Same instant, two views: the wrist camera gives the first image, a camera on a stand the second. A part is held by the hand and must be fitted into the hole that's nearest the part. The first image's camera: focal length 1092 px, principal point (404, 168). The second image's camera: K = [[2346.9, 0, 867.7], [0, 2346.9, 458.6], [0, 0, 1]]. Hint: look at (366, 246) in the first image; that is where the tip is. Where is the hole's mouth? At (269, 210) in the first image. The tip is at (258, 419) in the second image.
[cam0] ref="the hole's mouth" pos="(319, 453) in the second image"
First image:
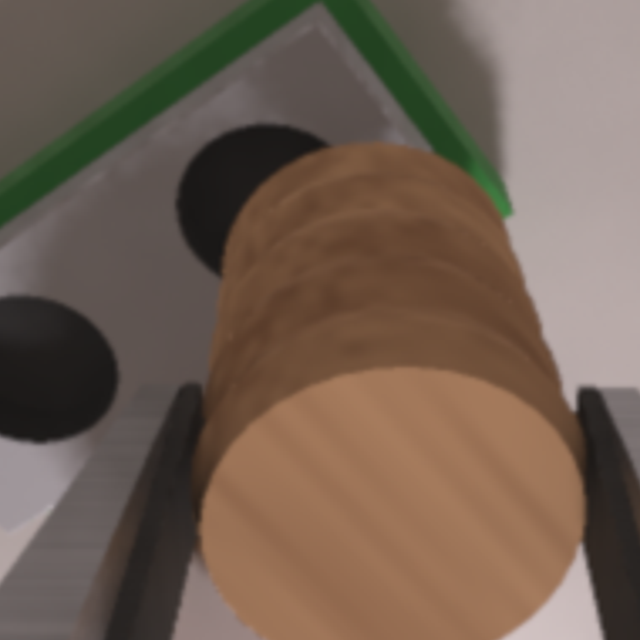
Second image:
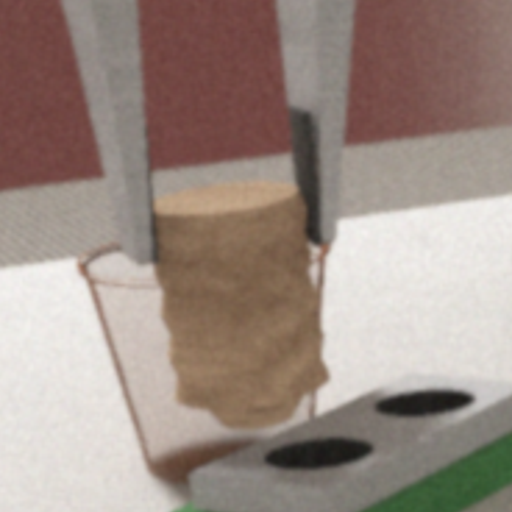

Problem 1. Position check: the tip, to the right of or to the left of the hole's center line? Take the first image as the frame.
Right

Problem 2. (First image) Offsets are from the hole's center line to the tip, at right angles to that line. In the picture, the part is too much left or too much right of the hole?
Too much right

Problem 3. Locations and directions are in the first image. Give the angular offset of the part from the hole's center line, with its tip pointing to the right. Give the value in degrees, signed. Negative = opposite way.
-2

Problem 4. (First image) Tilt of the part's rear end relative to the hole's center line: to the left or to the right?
Right
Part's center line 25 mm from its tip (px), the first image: (375, 336)
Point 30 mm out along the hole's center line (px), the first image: (253, 306)
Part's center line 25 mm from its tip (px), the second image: (244, 329)
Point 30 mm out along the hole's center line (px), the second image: (307, 347)
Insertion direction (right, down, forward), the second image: [0.03, 0.95, 0.31]
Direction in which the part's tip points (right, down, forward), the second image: [0.07, 0.94, 0.33]
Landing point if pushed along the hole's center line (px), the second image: (263, 463)
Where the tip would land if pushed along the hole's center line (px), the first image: (366, 210)

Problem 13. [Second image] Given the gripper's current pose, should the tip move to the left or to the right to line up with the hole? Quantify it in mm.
Right, 14.8 mm

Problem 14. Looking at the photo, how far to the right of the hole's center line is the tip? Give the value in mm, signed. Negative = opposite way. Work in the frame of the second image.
-14.8
